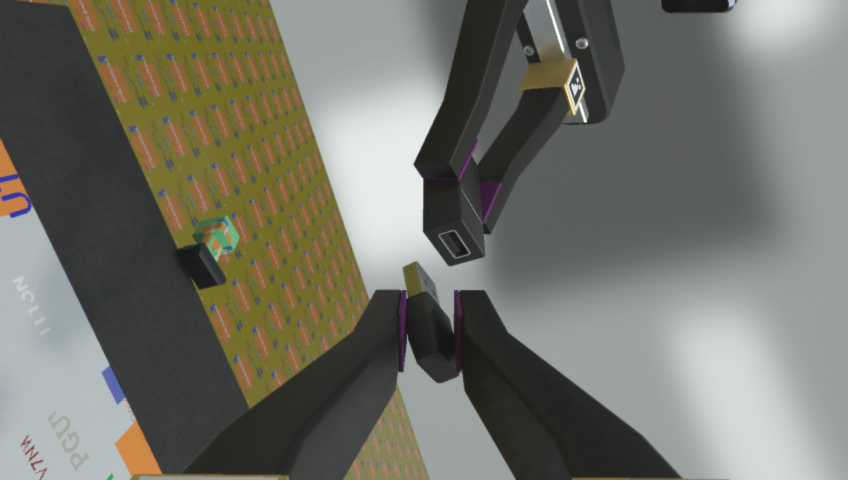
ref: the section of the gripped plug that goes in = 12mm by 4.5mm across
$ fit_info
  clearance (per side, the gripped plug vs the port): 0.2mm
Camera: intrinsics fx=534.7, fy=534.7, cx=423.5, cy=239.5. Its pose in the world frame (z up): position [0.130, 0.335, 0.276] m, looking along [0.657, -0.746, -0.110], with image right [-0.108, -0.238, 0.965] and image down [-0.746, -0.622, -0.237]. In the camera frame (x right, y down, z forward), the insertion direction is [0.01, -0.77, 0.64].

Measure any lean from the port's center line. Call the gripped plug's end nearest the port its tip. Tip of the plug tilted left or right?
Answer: Left

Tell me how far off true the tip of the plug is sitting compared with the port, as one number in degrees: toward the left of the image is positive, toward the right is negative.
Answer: 10°

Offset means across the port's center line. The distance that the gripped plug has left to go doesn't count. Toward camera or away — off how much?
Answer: 11.6 mm toward the camera.

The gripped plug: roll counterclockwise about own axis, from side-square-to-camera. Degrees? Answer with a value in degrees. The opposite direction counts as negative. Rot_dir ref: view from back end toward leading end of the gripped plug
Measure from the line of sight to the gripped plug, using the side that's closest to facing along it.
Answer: 18

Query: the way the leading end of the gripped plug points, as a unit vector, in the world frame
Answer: [1.00, -0.04, -0.07]

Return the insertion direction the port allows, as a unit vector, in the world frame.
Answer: [0.99, 0.00, 0.12]

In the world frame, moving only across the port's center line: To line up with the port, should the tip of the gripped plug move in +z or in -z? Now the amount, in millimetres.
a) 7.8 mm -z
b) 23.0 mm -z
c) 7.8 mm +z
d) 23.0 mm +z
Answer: c

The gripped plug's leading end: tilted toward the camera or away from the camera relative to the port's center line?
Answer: away

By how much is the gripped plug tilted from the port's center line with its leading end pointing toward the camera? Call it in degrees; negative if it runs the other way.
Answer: -5

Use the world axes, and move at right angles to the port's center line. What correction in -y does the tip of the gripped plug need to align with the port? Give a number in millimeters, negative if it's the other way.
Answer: 13.6

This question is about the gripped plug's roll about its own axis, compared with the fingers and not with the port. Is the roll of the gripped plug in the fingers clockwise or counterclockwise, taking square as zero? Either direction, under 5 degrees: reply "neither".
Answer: counterclockwise
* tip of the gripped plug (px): [418, 275]
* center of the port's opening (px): [454, 244]
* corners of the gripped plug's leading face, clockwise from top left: [401, 266], [416, 259], [435, 283], [421, 290]
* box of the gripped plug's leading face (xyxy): [401, 259, 435, 290]
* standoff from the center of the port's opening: 20.3 mm
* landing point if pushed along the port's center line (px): [420, 220]
